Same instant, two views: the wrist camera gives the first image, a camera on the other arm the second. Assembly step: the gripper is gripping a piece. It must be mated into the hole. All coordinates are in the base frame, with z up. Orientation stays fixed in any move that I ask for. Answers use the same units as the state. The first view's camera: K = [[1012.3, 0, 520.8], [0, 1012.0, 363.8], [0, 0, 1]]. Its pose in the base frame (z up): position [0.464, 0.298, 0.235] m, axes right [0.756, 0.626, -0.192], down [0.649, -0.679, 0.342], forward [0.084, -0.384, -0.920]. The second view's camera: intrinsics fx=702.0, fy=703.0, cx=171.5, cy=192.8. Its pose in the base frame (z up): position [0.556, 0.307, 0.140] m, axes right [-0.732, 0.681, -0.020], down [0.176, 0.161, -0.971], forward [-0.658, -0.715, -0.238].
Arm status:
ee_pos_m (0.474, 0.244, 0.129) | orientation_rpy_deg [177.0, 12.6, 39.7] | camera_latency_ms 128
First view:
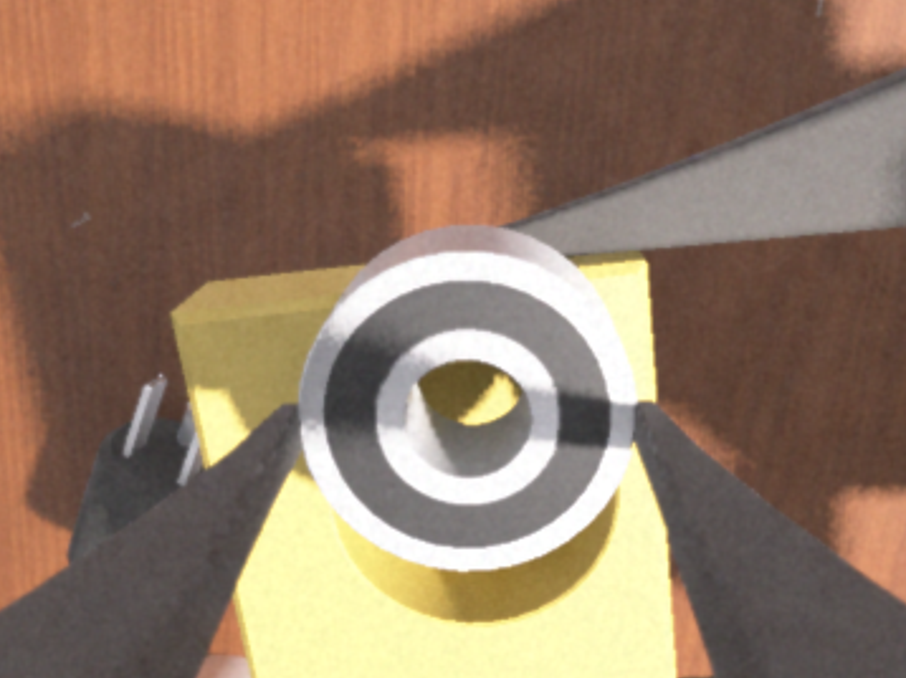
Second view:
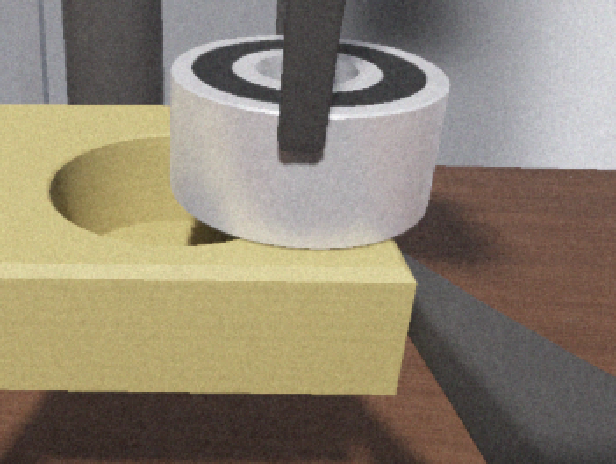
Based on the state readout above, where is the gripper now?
(0.474, 0.244, 0.129)
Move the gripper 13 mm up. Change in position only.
(0.000, 0.000, 0.013)
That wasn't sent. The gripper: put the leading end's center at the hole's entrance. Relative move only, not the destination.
(0.012, -0.014, 0.000)
